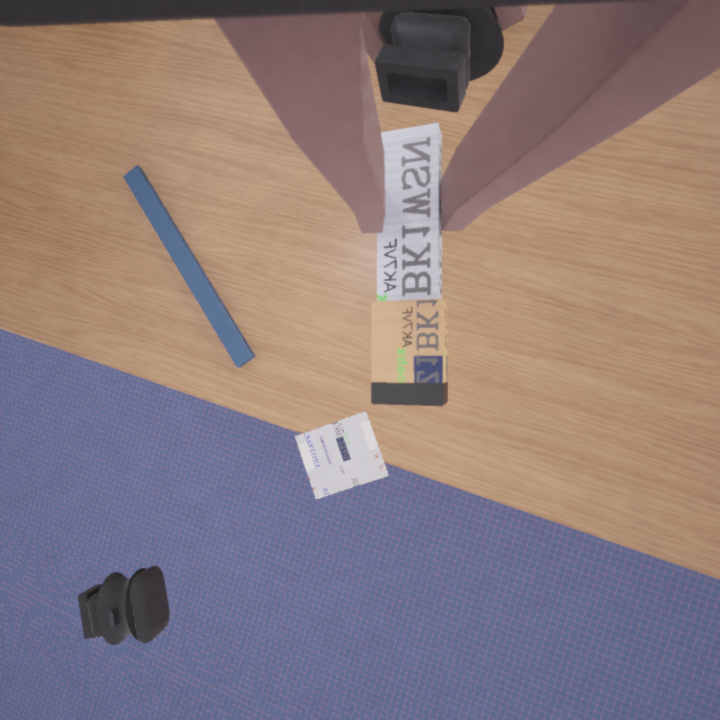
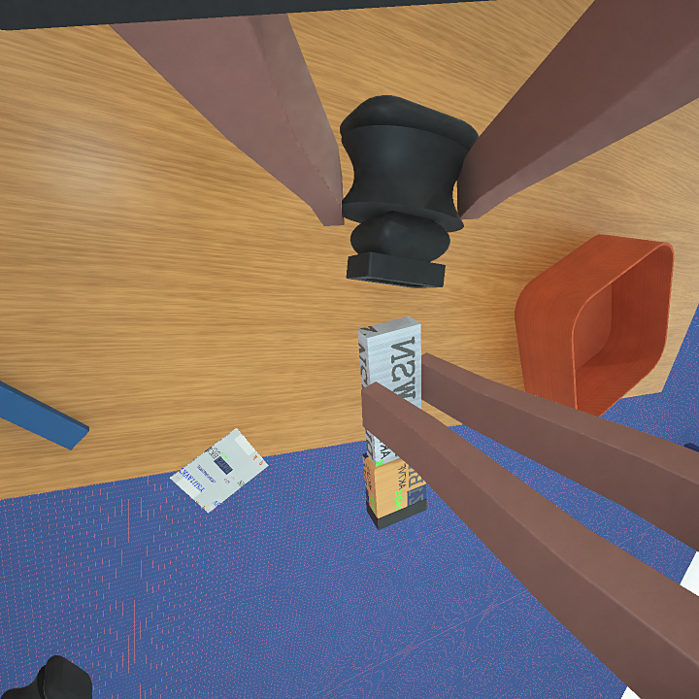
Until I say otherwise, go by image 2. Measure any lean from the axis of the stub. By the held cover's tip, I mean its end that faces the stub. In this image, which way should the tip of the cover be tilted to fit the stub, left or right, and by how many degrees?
Right, 8 degrees

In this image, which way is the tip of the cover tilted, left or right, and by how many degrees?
Left, 8 degrees

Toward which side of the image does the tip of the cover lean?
Left

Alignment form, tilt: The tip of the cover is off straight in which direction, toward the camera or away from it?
The tip is off straight by 25° toward the camera.

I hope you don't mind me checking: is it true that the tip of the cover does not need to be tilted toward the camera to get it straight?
Yes

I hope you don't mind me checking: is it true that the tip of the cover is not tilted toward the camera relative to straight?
No

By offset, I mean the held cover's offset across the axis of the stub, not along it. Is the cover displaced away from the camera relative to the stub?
Yes

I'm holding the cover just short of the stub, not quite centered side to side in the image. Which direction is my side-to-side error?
Rightward.

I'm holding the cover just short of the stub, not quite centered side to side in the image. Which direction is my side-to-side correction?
Leftward.

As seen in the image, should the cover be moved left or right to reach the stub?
Left
